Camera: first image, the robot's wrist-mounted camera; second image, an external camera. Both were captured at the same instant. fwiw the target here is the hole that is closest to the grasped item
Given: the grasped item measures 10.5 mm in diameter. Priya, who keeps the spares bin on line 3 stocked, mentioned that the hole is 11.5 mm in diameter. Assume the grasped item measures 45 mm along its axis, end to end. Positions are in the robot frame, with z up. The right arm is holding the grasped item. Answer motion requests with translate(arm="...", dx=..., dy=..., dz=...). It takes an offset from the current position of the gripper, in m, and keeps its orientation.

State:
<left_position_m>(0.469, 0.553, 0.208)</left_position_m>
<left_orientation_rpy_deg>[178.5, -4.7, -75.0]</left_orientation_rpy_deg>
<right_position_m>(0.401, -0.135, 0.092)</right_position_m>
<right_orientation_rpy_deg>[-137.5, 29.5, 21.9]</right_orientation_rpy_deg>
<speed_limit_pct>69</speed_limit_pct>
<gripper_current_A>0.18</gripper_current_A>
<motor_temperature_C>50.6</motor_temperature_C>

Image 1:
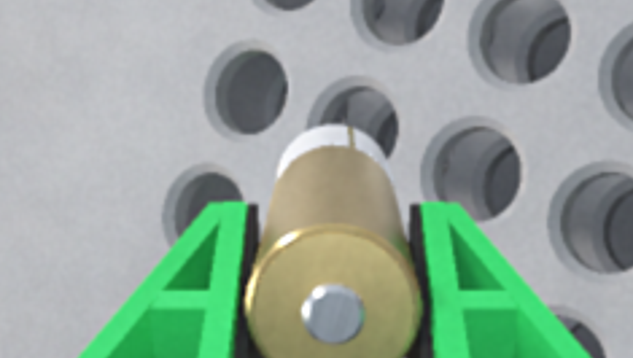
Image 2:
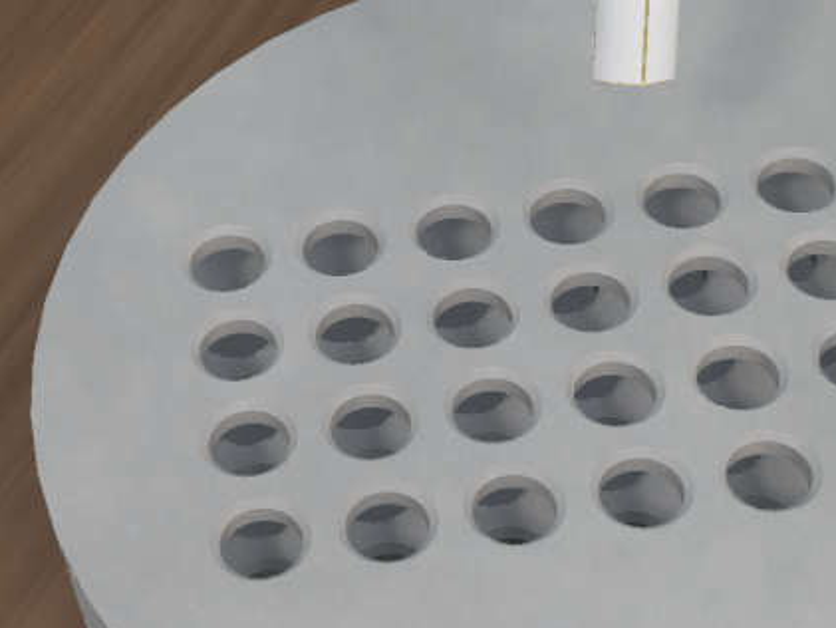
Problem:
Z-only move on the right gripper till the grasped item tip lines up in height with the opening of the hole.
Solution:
translate(arm="right", dx=0.000, dy=0.000, dz=-0.037)

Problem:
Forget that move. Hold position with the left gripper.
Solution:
translate(arm="left", dx=0.000, dy=0.000, dz=0.000)
